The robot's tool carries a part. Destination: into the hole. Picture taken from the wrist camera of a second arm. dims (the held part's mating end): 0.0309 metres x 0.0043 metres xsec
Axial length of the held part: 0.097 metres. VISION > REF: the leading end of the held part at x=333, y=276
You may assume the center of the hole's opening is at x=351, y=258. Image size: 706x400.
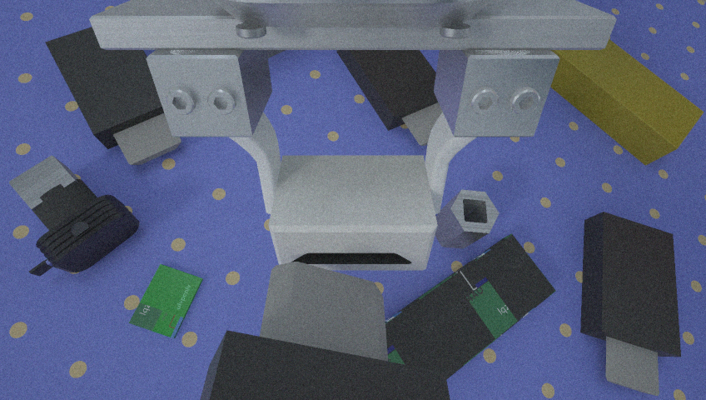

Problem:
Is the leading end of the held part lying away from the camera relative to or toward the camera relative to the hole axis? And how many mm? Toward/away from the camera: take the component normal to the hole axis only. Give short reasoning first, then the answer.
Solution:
Tip at x=333, y=276, hole at x=351, y=258
Gap along the axis ≈ 3.9 mm
Pushed straight in, it lands at x=333, y=263
Its miss has a component of 4.7 px away from the camera
Scale that way ≈ 2.16 px/mm
Offset = 4.7 / 2.16 = 2.2 mm
So: away, 2.2 mm
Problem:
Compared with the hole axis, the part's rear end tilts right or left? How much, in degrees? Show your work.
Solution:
Tip at x=333, y=276
20 mm back along its center line: x=330, y=354
If it were straight, that would be at x=329, y=356
The difference has a component of 0.6 px right
At about 4.62 px/mm, that's 0.6 / 4.62 = 0.1 mm
Its rear end leans asin(0.1 / 20) = 0° that way
So: 0°
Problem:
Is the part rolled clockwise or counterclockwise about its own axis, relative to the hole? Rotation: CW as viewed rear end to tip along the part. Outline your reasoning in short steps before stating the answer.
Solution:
Across its tip, its midline runs from x=279, y=262 to x=382, y=288
Matched to the hole, that would run from x=277, y=276 to x=389, y=275
So it's rolled about 25° clockwise
So: clockwise
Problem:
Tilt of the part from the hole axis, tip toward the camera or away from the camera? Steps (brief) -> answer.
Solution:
Tip at x=333, y=276
20 mm back along its center line: x=330, y=354
If it were straight, that would be at x=329, y=356
The difference has a component of 1.6 px toward the camera
At about 1.73 px/mm, that's 1.6 / 1.73 = 0.9 mm
Its rear end leans asin(0.9 / 20) = 3° that way, so its tip points away from the camera
So: away
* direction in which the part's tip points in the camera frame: [-0.01, -0.70, 0.72]
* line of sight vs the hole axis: 56°
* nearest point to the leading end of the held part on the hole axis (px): x=351, y=271
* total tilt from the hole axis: 3°
